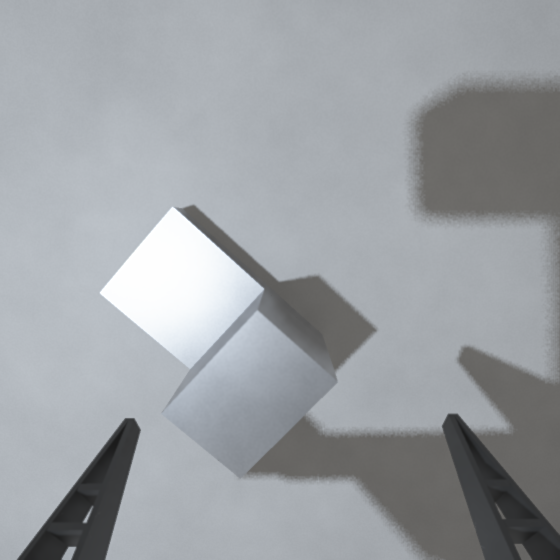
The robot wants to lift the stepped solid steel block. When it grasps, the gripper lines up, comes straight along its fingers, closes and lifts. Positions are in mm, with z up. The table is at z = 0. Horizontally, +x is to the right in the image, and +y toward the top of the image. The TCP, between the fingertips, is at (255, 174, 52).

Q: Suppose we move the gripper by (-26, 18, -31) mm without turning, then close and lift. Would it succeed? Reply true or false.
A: true

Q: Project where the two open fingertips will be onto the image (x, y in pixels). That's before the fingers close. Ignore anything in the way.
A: (100, 336) and (344, 331)

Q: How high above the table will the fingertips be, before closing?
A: 21 mm

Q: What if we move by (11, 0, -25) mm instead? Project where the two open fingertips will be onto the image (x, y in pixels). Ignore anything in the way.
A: (195, 386) and (445, 383)

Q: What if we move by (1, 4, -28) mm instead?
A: (170, 374) and (417, 370)

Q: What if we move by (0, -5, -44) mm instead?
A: (179, 377) and (398, 373)
